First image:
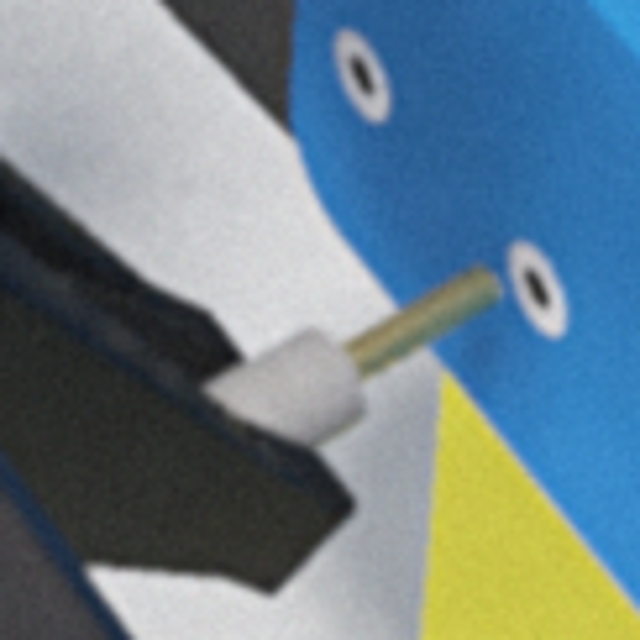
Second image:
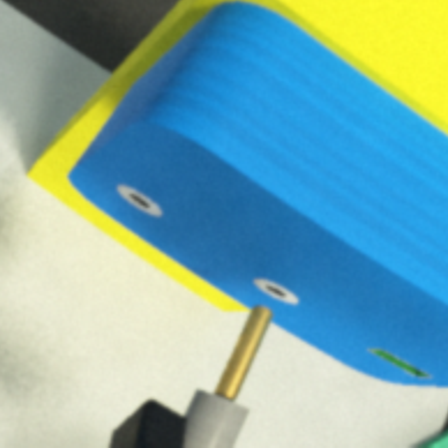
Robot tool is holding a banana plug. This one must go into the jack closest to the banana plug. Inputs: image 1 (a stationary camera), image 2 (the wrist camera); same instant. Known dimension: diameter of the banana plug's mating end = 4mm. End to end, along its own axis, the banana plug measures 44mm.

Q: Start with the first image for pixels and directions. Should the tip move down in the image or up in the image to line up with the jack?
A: Down

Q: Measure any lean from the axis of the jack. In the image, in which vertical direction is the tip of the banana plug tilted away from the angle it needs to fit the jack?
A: Up

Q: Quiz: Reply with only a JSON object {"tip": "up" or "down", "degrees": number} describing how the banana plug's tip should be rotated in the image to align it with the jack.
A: {"tip": "down", "degrees": 5}

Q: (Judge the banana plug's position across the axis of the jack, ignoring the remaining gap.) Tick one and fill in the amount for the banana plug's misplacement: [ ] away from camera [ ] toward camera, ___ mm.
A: Toward camera, 1.3 mm

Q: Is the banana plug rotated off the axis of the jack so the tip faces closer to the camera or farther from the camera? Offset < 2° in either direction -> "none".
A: Farther

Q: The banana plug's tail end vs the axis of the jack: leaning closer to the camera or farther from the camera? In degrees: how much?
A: 4° closer
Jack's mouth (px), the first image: [537, 289]
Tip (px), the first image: [490, 281]
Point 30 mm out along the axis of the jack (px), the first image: [252, 421]
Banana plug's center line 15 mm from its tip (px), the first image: [359, 359]
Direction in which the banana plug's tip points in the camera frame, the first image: [0.77, -0.39, 0.51]
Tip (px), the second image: [264, 308]
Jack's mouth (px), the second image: [275, 291]
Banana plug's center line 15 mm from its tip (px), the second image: [230, 384]
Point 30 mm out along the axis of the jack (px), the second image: [191, 432]
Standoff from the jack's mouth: 4.4 mm
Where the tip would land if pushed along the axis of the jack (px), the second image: [276, 287]
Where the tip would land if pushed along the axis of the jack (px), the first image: [531, 262]
